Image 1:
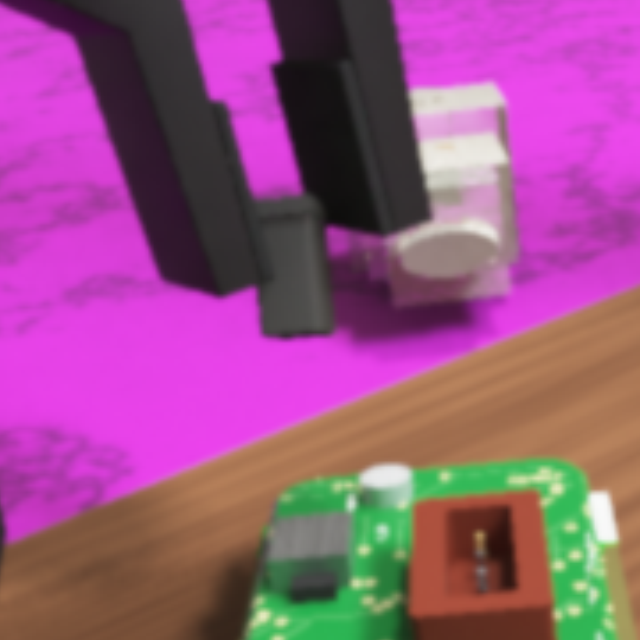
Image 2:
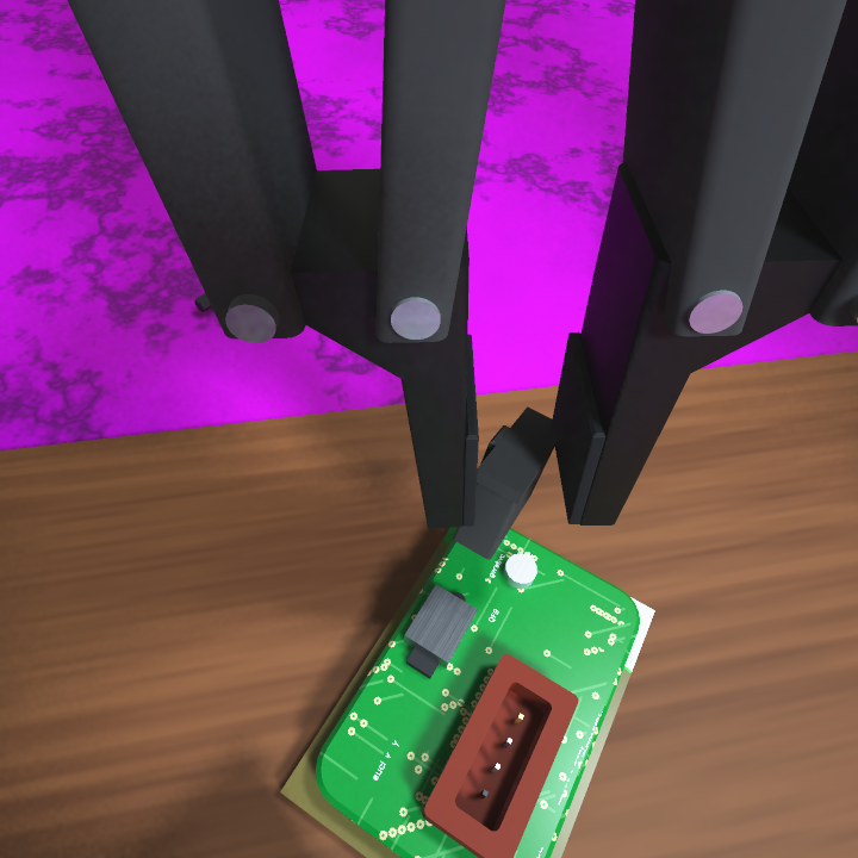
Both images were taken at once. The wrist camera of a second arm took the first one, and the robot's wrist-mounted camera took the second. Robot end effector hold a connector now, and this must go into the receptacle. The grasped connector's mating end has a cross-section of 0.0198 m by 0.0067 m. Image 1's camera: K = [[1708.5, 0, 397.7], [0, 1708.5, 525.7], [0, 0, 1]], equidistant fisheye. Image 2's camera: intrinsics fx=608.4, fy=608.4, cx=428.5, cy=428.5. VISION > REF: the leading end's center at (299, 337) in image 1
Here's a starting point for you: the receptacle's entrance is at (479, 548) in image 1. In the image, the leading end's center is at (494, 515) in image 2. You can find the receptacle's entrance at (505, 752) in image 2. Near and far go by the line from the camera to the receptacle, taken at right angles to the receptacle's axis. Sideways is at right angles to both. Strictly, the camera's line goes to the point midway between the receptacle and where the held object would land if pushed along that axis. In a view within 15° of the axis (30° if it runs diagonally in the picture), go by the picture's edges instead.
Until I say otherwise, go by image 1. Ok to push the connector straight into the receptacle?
No. Swing the connector's rear end 20.4° closer to the camera, pivoting on its leading end. Move the connector 16.6 mm right and 28.5 mm closer to the camera. Then push it straight in.

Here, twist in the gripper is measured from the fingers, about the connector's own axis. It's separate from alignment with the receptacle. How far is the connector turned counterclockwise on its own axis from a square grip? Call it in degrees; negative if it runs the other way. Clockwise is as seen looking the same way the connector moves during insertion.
-27.8
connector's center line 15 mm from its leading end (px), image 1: (288, 208)
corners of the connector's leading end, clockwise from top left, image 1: (258, 338), (319, 332), (336, 336), (281, 341)
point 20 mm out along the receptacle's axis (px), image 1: (461, 367)
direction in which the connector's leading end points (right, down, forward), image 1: [0.09, 0.99, 0.08]
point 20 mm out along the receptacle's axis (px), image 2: (531, 730)
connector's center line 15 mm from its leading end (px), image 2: (524, 447)
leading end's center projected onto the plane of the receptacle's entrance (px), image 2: (481, 554)
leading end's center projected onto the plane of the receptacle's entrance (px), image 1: (316, 461)
